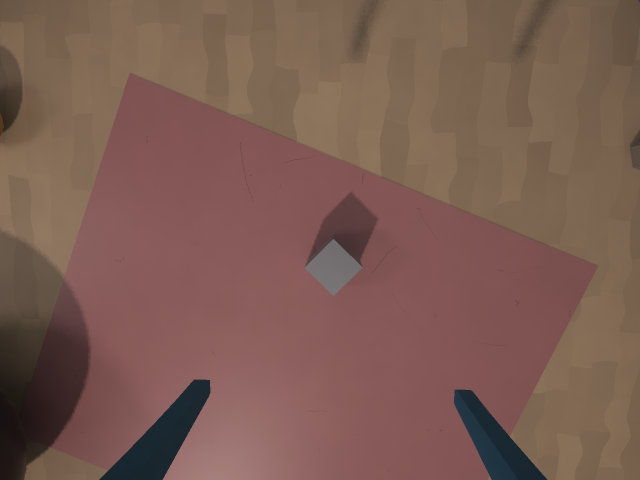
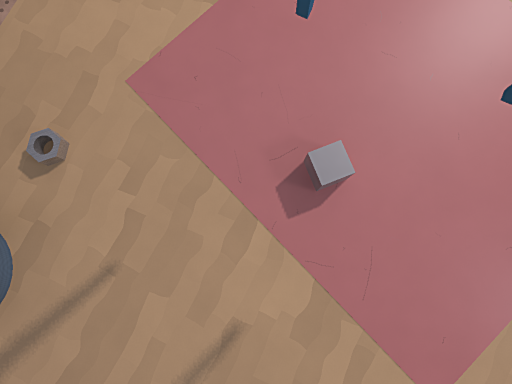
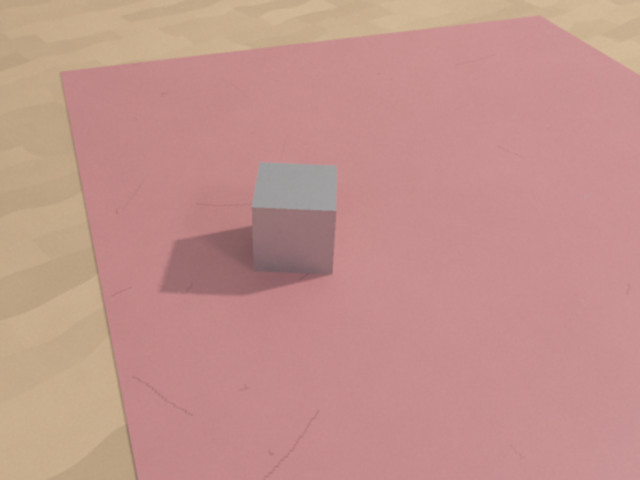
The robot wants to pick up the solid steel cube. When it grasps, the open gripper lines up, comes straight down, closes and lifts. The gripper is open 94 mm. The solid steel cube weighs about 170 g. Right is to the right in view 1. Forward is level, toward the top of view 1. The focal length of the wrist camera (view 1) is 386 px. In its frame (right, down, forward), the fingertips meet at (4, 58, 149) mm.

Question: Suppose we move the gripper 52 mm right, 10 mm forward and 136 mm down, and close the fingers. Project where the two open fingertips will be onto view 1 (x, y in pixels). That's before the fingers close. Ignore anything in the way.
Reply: (339, 281) and (469, 285)

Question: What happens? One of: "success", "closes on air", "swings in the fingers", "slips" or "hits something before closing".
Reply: hits something before closing

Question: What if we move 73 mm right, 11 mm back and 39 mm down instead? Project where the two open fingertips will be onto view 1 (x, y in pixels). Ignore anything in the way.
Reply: (384, 370) and (582, 377)

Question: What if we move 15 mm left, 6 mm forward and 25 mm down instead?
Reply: (195, 345) and (404, 353)

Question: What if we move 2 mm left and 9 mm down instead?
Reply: (211, 375) and (441, 383)

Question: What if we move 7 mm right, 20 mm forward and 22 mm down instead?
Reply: (240, 318) and (457, 325)

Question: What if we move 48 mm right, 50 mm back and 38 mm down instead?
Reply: (333, 443) and (525, 452)

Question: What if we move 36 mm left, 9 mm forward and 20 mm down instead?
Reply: (142, 344) and (355, 351)

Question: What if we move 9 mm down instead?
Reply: (217, 375) and (447, 384)
